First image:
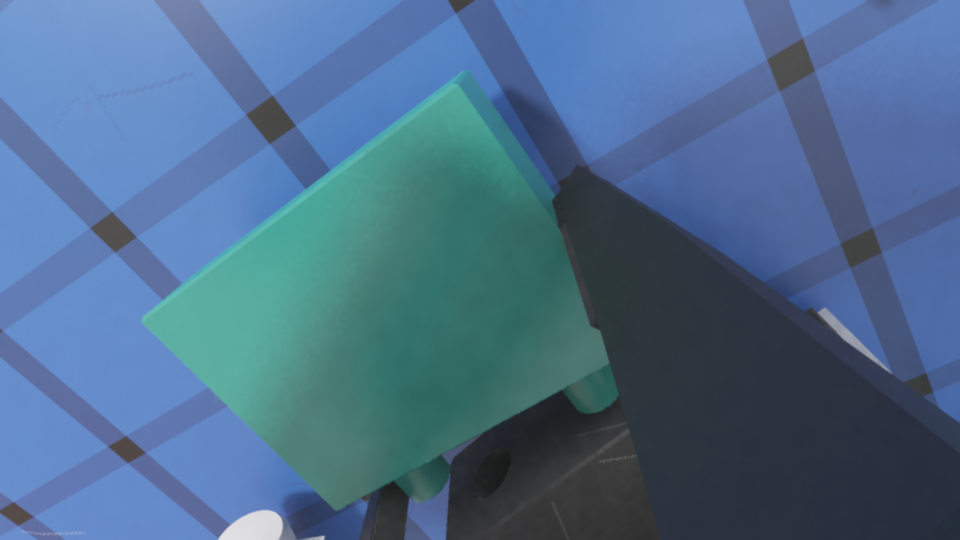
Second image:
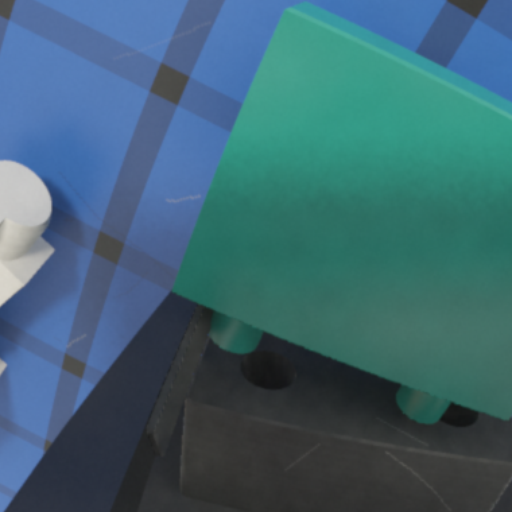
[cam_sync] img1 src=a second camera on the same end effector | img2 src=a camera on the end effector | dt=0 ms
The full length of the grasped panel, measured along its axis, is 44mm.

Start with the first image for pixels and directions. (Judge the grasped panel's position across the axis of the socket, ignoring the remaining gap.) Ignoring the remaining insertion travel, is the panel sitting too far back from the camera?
Yes.
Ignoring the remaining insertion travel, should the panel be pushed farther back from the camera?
No.
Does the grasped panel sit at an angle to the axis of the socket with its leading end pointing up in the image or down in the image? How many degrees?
11° down
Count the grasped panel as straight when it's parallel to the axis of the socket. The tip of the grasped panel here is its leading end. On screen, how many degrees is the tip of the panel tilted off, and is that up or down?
11°, down
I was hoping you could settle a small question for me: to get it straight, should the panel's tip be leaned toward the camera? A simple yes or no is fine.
Yes
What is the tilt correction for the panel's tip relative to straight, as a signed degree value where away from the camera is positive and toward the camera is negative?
-2°
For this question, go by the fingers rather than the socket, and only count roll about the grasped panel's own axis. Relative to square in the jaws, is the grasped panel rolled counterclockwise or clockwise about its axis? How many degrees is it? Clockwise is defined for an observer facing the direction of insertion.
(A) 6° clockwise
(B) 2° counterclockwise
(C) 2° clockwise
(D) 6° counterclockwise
B
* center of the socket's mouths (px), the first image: x=560, y=419
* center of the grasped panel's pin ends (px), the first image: x=513, y=441
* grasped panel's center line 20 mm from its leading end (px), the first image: x=426, y=338
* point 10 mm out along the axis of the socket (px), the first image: x=510, y=379
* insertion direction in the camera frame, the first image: [0.72, 0.62, 0.31]
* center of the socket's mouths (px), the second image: x=362, y=390
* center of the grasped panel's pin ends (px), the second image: x=326, y=375
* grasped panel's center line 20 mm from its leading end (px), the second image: x=389, y=261
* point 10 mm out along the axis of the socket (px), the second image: x=380, y=339
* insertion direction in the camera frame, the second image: [-0.27, 0.86, 0.43]
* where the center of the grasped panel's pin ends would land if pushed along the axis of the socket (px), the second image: x=321, y=393
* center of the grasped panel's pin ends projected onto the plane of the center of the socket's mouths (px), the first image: x=531, y=455
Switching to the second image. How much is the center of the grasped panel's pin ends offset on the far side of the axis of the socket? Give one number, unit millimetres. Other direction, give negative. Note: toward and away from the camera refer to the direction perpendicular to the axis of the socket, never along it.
-4
